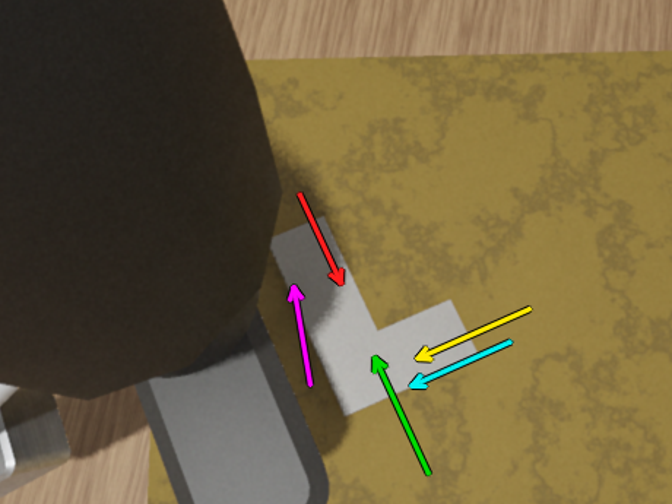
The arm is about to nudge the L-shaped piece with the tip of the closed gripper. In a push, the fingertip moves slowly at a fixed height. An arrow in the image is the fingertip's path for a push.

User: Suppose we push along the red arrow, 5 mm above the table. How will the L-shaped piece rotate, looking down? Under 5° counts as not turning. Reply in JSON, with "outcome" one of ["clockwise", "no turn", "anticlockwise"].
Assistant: {"outcome": "no turn"}
